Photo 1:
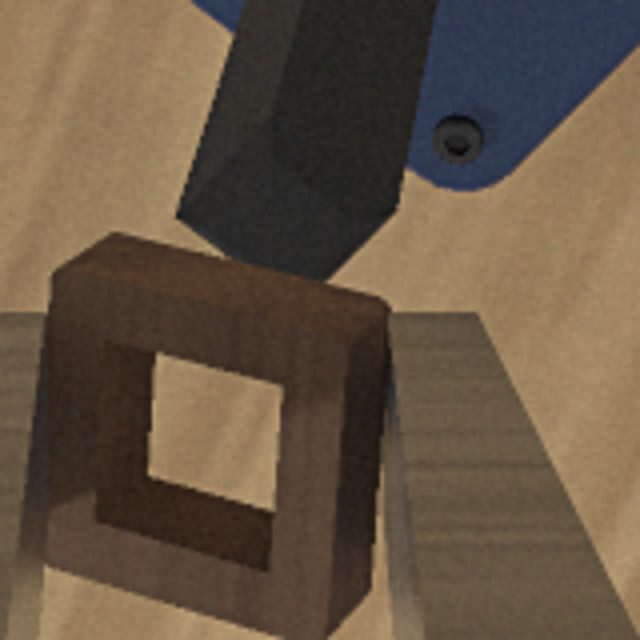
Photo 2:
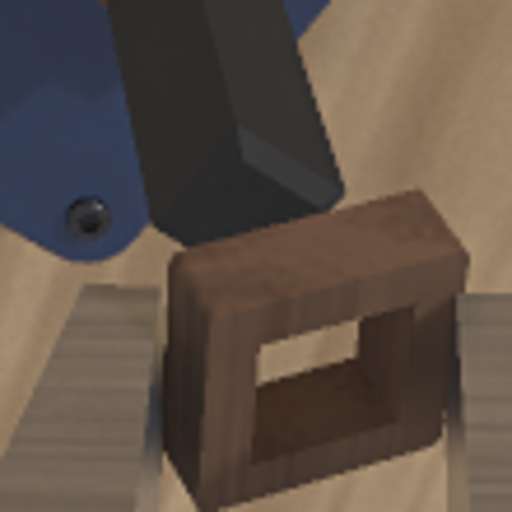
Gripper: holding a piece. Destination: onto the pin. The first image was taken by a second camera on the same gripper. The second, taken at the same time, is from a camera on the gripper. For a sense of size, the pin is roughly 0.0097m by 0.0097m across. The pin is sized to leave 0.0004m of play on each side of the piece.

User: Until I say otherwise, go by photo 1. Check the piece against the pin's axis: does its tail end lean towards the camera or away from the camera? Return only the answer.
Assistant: Towards
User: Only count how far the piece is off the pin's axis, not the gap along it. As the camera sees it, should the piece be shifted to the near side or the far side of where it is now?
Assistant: the near side
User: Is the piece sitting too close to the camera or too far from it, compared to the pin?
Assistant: Too far
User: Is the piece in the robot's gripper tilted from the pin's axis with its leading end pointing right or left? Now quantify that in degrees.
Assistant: Right, 19.1 deg
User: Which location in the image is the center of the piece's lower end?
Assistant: [238, 411]
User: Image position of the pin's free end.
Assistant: [281, 227]
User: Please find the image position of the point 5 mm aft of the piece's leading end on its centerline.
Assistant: [197, 445]
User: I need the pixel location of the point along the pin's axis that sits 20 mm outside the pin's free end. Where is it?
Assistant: [228, 431]
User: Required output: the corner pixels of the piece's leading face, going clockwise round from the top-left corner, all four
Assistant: [107, 227], [395, 297], [372, 599], [91, 516]
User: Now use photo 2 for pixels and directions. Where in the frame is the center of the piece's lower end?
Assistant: [288, 318]
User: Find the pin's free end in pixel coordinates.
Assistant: [252, 220]
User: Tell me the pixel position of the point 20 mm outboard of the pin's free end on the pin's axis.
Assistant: [295, 382]
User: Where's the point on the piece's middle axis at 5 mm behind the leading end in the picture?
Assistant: [322, 371]
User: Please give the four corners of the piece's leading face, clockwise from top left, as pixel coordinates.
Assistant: [166, 250], [424, 183], [396, 380], [157, 449]
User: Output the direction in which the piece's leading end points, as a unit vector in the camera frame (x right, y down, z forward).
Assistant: [-0.43, -0.67, 0.60]
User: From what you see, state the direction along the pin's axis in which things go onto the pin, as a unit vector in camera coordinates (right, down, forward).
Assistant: [-0.16, -0.57, 0.81]
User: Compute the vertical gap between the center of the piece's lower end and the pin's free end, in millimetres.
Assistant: 15.6 mm
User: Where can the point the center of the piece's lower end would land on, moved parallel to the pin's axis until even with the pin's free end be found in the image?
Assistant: [254, 196]
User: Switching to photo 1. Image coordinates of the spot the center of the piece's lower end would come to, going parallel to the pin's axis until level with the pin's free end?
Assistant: [278, 254]
